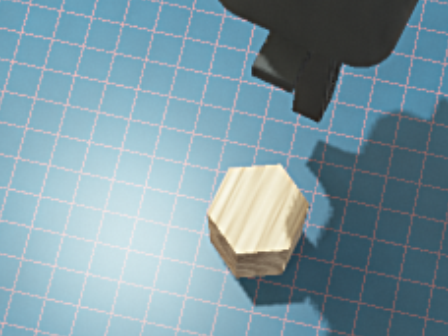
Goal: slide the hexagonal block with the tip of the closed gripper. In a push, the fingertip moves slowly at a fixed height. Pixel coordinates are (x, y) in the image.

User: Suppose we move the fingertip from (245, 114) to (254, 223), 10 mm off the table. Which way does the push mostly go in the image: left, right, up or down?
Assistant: down

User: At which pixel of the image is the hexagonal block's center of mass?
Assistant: (257, 224)

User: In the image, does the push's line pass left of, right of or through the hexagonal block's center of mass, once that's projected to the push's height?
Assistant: Through it

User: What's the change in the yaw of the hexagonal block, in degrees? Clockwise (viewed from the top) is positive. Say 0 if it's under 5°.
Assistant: 0
